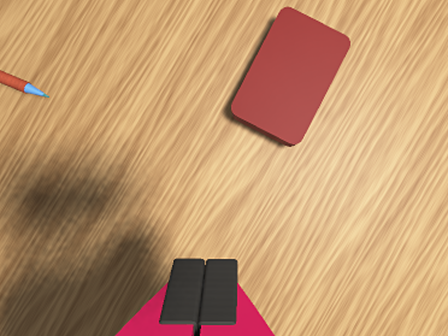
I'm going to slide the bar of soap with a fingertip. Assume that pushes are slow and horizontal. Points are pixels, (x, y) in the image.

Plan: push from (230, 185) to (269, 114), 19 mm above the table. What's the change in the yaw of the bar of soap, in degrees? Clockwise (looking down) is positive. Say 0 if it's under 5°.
0

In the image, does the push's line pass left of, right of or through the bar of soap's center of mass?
Through it

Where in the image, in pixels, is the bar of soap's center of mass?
(288, 79)
